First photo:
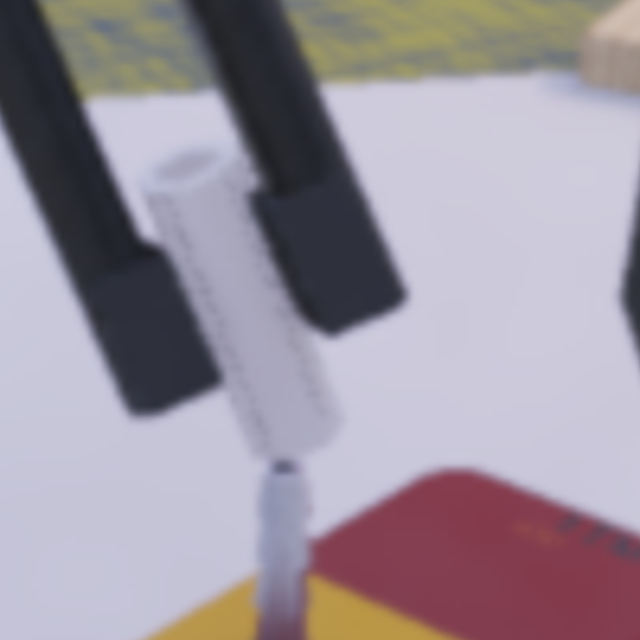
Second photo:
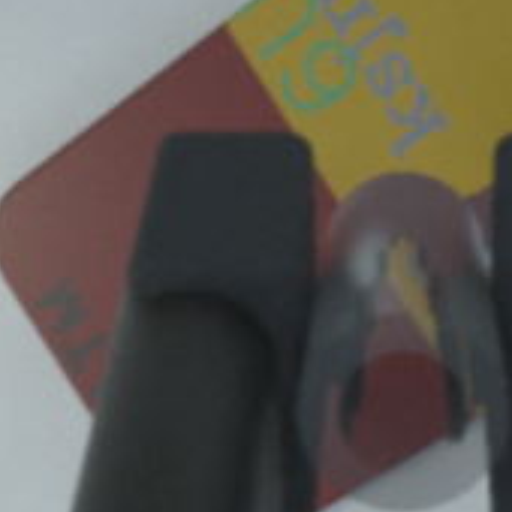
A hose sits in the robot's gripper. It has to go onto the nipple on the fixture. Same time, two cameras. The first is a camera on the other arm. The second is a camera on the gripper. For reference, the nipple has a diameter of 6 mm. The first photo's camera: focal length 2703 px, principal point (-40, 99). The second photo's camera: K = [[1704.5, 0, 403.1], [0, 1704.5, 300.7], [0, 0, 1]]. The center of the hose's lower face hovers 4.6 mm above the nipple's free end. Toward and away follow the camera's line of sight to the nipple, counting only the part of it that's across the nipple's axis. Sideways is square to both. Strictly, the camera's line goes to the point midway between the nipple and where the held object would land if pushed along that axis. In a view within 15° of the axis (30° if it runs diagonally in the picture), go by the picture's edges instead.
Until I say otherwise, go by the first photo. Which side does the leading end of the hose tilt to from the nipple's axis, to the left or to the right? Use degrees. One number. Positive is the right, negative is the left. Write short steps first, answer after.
Leading end at (297, 434)
30 mm back along its center line: (193, 181)
If it were straight, that would be at (302, 160)
The difference has a component of 108.0 px to the left
At about 10.33 px/mm, that's 108.0 / 10.33 = 10.5 mm
Its rear end leans asin(10.5 / 30) = 20° that way, so its leading end points to the right
Answer: 20

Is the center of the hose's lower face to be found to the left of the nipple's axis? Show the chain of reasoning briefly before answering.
Leading end at (297, 434), nipple at (284, 468)
Gap along the axis ≈ 4.6 mm
Pushed straight on, it lands at (296, 475)
Its miss has a component of 12.6 px to the right
Scale that way ≈ 9.88 px/mm
Offset = 12.6 / 9.88 = 1.3 mm
Answer: No

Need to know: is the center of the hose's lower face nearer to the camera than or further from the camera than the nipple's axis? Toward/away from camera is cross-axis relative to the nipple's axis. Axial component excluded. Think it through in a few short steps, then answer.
The first photo: leading end at (297, 434), nipple at (284, 468)
The second photo: leading end at (403, 246), nipple at (438, 258)
Let g be the gap along the axis, d the offset away from the first photo's camera, and s the offset to the right in the first photo
s ≈ 1.3 mm
In the first photo it looks 3.4 mm out along the axis: 0.88 g + 0.48 d = 3.4
In the second photo it looks -1.9 mm across the axis (down is positive): 0.66 d - 0.75 s = -1.9
Solving: g = 4.6 mm, d = -1.4 mm
Answer: Nearer
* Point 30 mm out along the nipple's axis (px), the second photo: (250, 369)
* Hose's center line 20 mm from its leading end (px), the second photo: (403, 338)
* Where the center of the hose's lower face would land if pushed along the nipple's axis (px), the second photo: (427, 233)

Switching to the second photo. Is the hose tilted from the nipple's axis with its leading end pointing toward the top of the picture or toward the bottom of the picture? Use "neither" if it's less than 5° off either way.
Up

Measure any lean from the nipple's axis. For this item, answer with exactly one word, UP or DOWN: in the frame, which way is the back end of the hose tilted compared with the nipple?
DOWN

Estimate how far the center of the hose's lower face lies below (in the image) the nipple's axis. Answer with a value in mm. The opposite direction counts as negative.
-1.9
